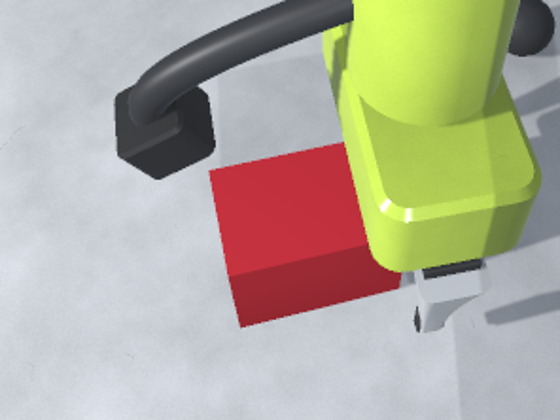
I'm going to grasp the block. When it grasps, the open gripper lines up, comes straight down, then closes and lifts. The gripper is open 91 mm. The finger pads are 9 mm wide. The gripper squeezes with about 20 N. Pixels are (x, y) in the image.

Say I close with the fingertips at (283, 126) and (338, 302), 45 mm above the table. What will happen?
It's held firmly, and lifts cleanly.
